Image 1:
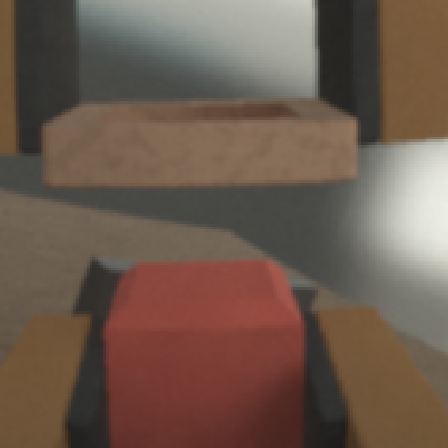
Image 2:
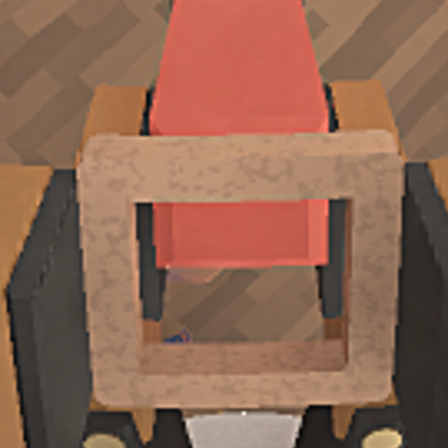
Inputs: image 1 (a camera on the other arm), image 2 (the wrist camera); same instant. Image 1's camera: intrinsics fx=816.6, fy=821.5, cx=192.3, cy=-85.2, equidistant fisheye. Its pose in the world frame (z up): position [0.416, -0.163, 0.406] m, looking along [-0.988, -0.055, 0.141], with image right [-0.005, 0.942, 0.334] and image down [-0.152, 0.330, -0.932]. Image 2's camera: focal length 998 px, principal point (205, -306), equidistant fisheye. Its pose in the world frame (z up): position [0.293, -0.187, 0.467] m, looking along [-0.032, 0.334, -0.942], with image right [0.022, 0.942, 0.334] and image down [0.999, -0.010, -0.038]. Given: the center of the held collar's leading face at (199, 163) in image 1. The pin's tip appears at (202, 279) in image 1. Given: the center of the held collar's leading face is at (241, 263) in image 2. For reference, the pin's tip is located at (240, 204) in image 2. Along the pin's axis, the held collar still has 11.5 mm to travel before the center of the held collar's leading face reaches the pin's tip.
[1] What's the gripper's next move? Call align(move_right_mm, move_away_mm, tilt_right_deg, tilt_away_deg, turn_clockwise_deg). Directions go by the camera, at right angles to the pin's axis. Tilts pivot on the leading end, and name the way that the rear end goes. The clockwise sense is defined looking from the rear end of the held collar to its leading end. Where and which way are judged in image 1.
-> align(0.0, 0.0, 0, 0, 0)
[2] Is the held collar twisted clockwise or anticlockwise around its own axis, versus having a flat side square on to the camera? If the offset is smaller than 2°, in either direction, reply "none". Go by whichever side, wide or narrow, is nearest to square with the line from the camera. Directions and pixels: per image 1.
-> none
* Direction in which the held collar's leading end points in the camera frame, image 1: [0.03, 0.99, -0.15]
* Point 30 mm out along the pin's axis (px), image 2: (242, 391)
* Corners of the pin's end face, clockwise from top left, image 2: (169, 144), (309, 142), (308, 258), (174, 260)
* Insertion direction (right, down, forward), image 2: [0.03, 0.03, 1.00]
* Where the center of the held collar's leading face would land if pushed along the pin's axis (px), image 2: (240, 204)
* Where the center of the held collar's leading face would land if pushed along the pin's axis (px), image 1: (202, 279)
